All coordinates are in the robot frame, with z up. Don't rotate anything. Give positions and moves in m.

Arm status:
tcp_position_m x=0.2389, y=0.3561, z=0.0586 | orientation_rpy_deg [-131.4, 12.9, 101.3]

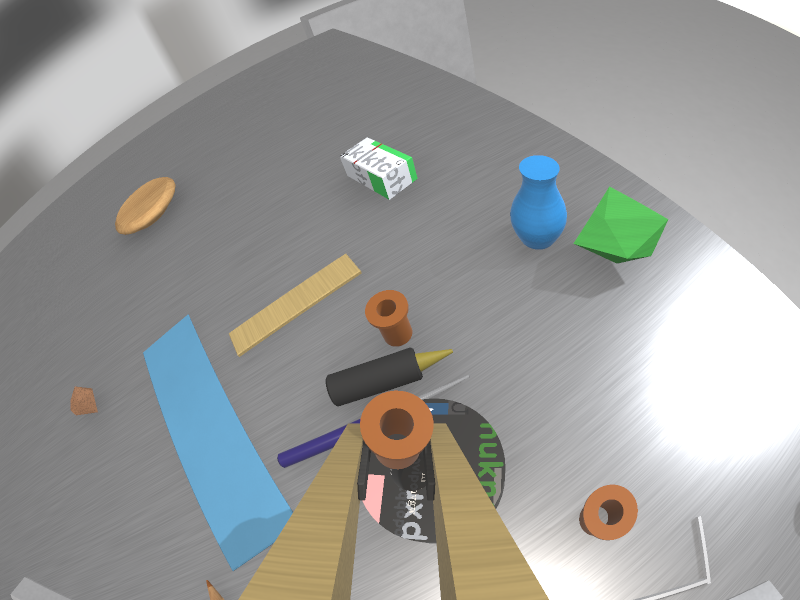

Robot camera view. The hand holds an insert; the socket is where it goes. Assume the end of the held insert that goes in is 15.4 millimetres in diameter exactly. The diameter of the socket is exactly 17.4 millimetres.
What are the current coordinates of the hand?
x=0.2389, y=0.3561, z=0.0586
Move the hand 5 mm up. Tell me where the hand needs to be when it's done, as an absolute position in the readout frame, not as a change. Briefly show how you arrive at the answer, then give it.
Now at x=0.2389, y=0.3561, z=0.0586
Move by x=0.0000, y=0.0000, z=0.0050
x: 0.2389 + 0.0000 = 0.2389
y: 0.3561 + 0.0000 = 0.3561
z: 0.0586 + 0.0050 = 0.0636
Answer: x=0.2389, y=0.3561, z=0.0636
